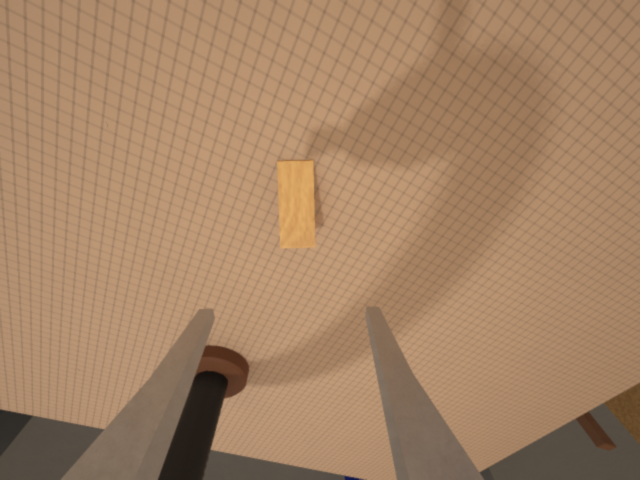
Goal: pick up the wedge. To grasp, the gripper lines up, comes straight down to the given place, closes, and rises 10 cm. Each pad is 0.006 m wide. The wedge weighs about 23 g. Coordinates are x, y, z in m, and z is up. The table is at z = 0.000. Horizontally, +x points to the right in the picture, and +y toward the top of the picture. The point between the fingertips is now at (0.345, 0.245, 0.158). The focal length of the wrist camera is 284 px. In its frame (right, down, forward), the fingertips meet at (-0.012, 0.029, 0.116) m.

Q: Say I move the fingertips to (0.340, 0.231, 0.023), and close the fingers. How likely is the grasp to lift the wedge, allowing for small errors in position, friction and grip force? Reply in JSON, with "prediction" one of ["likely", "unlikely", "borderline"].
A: {"prediction": "unlikely"}

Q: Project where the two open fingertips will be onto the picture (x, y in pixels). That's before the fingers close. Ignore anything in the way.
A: (258, 205) and (332, 205)
